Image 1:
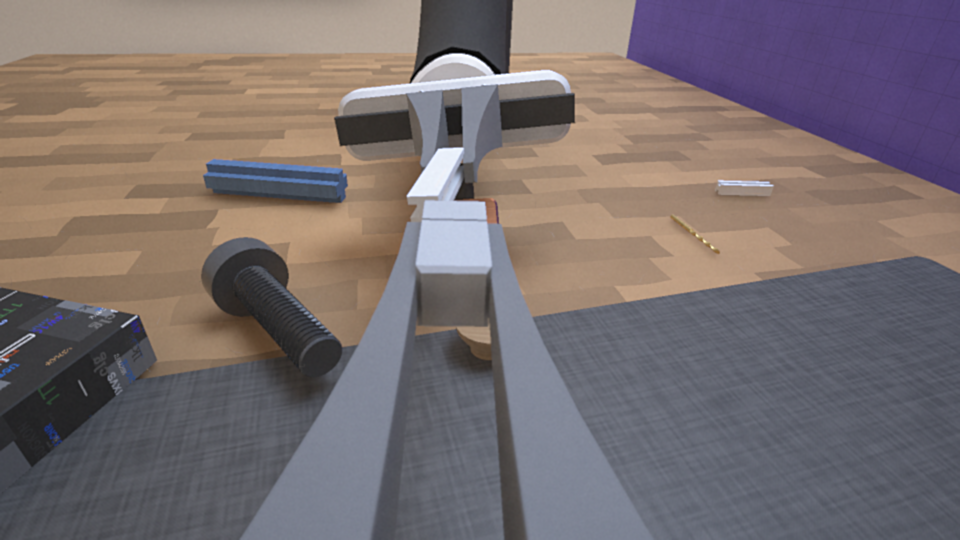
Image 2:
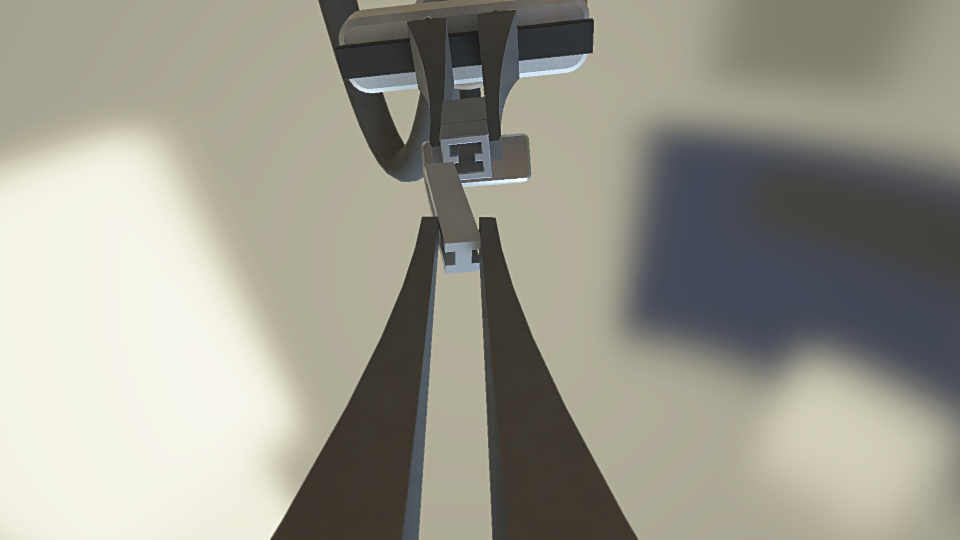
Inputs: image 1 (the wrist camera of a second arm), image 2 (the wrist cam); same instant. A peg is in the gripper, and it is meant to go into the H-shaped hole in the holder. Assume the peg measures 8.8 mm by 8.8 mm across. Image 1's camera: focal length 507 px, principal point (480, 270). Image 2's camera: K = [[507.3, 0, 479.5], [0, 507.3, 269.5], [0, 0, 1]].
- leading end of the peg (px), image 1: (424, 210)
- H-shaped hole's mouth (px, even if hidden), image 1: (454, 227)
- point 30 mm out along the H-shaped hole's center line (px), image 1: (455, 184)
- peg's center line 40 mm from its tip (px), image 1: (451, 163)
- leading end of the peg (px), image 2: (439, 176)
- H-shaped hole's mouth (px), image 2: (466, 158)
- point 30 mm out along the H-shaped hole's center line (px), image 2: (467, 208)
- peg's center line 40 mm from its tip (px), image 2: (461, 251)
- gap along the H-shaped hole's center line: 9.8 mm
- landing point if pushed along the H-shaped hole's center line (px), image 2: (440, 161)
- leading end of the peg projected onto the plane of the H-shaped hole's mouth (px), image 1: (422, 226)

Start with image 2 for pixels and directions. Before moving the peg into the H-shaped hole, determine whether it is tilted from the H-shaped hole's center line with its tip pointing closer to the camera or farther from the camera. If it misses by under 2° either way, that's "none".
none

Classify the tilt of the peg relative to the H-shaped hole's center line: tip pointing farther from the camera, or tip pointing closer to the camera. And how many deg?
farther, 1°

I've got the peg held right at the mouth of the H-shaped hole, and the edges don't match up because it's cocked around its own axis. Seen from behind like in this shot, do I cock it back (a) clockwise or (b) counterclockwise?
b

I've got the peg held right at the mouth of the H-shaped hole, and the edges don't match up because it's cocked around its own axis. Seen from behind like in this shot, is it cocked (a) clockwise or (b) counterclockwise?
a

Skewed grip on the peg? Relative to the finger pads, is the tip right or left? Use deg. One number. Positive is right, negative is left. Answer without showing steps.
-10

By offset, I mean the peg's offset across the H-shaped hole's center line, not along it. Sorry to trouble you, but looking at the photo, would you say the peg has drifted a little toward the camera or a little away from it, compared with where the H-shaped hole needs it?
away

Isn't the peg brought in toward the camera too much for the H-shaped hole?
No

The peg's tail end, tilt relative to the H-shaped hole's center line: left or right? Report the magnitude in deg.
right, 10°

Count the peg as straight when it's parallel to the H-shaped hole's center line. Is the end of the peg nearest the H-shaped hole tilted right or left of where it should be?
left

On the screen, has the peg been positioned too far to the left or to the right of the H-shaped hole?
It has been positioned too far to the left.

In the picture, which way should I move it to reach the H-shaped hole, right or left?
right
